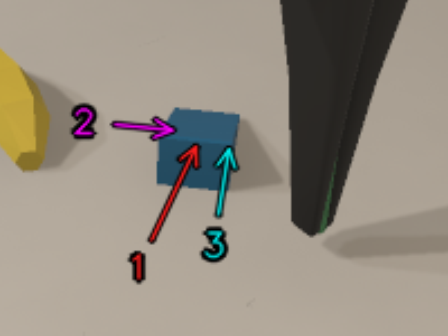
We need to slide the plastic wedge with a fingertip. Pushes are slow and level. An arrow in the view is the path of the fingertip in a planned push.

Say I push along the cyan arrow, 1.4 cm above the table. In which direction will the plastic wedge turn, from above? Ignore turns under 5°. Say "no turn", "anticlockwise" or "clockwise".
anticlockwise
